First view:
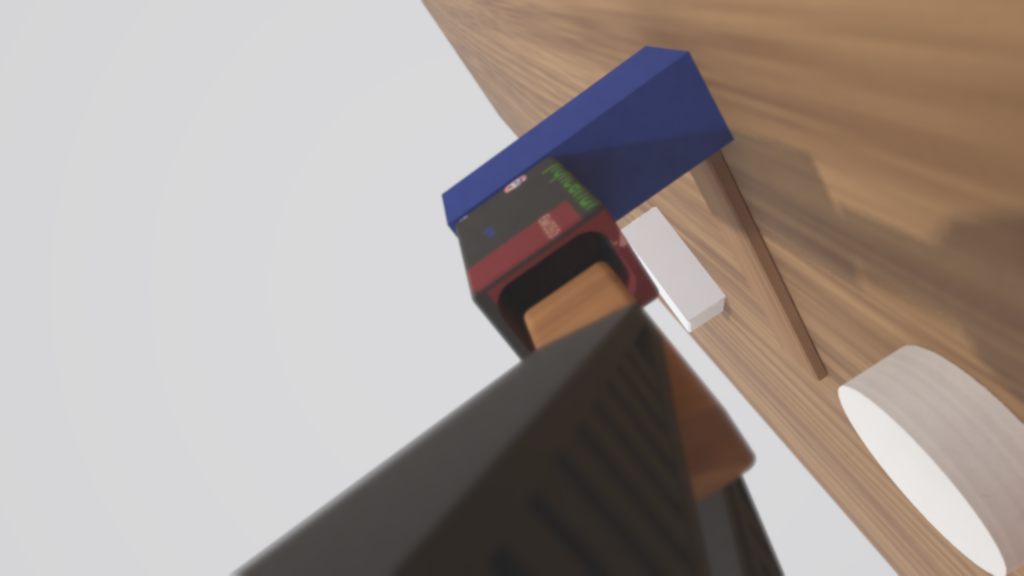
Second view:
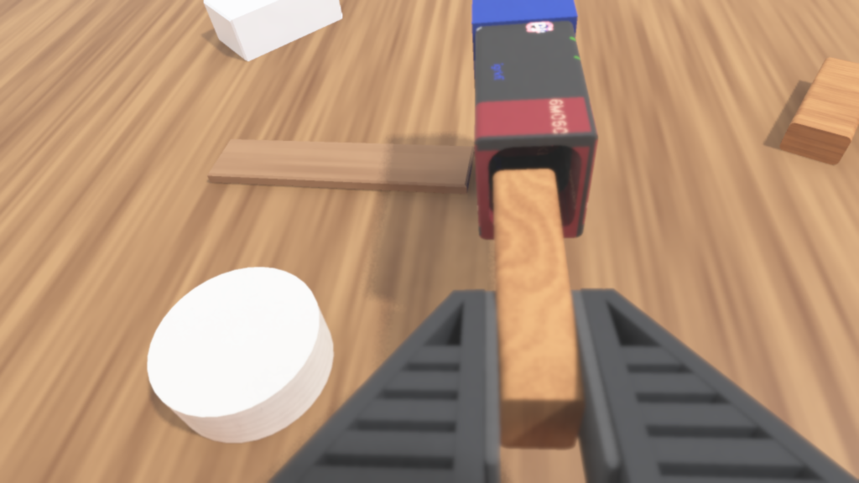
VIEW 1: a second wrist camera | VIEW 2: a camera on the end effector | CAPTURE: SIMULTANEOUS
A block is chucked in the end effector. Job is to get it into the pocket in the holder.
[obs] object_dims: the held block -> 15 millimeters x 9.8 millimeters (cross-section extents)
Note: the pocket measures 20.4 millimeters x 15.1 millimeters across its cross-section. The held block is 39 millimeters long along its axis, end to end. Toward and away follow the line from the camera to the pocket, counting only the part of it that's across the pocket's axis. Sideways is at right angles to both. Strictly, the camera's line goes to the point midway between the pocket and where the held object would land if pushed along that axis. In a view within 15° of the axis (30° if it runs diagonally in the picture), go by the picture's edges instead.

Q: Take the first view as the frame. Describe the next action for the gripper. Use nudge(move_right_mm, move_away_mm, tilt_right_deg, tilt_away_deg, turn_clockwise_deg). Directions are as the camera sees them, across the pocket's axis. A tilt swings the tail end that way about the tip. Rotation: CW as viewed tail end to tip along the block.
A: nudge(-0.3, -1.8, 0, 0, 0)

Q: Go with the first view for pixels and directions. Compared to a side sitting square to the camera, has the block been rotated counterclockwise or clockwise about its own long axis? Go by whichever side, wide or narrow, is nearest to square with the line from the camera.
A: counterclockwise
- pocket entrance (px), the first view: (568, 296)
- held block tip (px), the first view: (578, 310)
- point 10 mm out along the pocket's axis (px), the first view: (584, 324)
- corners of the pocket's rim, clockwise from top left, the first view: (486, 298), (598, 220), (646, 294), (540, 365)
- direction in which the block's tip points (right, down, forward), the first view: [-0.15, -0.38, 0.91]
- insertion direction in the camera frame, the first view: [-0.15, -0.38, 0.91]
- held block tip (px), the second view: (522, 203)
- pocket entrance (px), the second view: (532, 193)
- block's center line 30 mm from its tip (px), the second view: (534, 362)
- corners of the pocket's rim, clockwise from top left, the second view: (487, 147), (584, 143), (572, 232), (489, 233)
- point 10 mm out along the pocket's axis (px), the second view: (536, 236)
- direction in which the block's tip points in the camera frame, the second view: [0.06, -0.75, 0.66]
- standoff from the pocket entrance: 2.4 mm
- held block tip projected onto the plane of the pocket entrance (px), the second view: (522, 194)
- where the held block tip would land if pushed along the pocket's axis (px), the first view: (575, 303)
